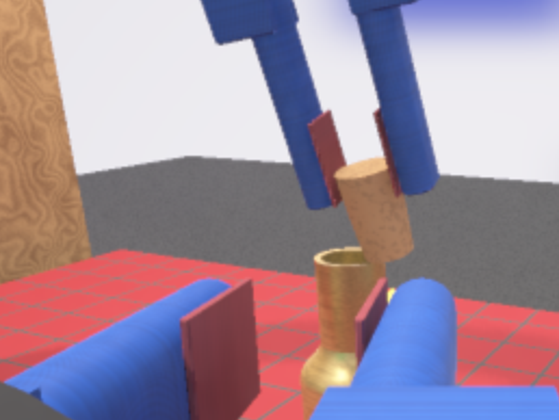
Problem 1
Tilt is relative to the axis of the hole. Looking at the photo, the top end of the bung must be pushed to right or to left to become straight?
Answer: right
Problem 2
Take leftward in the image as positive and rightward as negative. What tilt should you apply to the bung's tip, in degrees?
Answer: 13°
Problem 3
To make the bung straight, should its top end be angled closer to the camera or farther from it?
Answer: It should be angled farther from the camera.
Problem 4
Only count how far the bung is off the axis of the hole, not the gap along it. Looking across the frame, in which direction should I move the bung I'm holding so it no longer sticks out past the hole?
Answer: To the left.
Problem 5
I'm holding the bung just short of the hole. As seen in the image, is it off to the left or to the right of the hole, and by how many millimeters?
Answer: To the right, 17 mm
